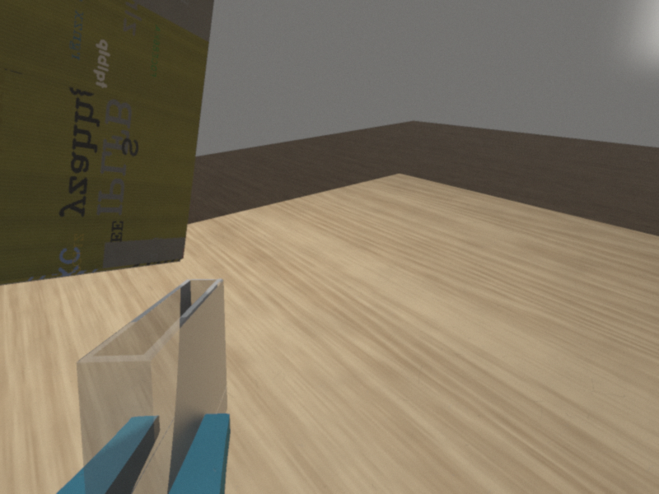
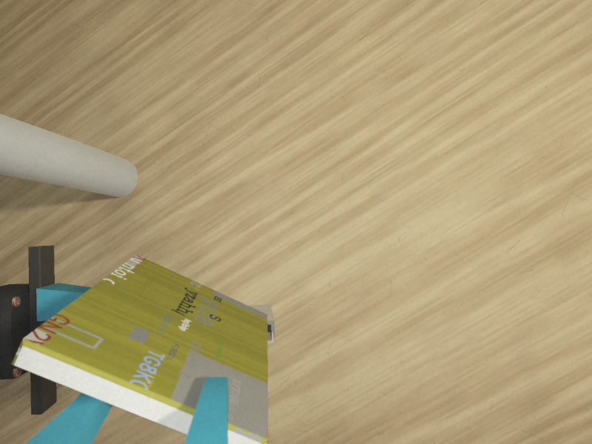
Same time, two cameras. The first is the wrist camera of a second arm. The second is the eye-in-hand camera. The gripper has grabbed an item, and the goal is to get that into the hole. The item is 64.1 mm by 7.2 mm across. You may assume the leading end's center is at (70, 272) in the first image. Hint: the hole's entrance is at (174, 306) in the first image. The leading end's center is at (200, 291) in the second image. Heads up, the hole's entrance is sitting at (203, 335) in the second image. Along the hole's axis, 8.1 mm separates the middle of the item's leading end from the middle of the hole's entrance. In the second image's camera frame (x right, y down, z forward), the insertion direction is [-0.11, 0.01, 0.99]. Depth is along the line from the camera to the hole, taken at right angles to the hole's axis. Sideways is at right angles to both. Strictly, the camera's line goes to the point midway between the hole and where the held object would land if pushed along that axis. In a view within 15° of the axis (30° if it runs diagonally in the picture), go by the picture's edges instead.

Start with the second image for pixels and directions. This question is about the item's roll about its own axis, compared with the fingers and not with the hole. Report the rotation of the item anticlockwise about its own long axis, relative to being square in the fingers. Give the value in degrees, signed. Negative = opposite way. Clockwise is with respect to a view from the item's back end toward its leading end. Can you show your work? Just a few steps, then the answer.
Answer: Across its leading end, its midline runs from (135, 261) to (262, 319)
Square in the fingers, that would run from (129, 293) to (269, 289)
So it's rolled about 28° clockwise
Answer: -28
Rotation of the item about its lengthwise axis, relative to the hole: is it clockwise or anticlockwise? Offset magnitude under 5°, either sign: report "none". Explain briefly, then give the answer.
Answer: Across its leading end, its midline runs from (135, 261) to (262, 319)
Matched to the hole, that would run from (129, 293) to (269, 289)
So it's rolled about 28° clockwise
Answer: Clockwise
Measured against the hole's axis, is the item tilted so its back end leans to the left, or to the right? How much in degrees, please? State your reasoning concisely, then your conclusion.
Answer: Leading end at (200, 291)
50 mm back along its center line: (176, 339)
If it were straight, that would be at (181, 314)
The difference has a component of 5.2 px to the left
At about 3.08 px/mm, that's 5.2 / 3.08 = 1.7 mm
Its back end leans asin(1.7 / 50) = 2° that way, so its leading end points to the right
Answer: Left, 2°
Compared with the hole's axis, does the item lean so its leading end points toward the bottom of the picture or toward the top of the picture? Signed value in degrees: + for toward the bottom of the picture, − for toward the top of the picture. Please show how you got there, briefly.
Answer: Leading end at (200, 291)
50 mm back along its center line: (176, 339)
If it were straight, that would be at (181, 314)
The difference has a component of 24.4 px toward the bottom of the picture
At about 3.01 px/mm, that's 24.4 / 3.01 = 8.1 mm
Its back end leans asin(8.1 / 50) = 9° that way, so its leading end points toward the top of the picture
Answer: -9
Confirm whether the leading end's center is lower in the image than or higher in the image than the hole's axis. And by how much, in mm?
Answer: Higher, 22.4 mm
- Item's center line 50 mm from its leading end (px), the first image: (90, 39)
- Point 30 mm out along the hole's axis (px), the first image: (168, 172)
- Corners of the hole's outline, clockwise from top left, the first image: (92, 356), (190, 280), (217, 279), (143, 354)
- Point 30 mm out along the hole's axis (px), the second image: (194, 355)
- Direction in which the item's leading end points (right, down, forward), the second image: [-0.07, -0.15, 0.99]
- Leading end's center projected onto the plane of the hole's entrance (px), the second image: (202, 288)
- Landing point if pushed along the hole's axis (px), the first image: (73, 307)
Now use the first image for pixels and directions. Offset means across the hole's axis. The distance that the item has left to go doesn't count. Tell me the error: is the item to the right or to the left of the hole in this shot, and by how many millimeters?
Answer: To the left, 20.8 millimeters
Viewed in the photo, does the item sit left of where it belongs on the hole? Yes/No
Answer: Yes
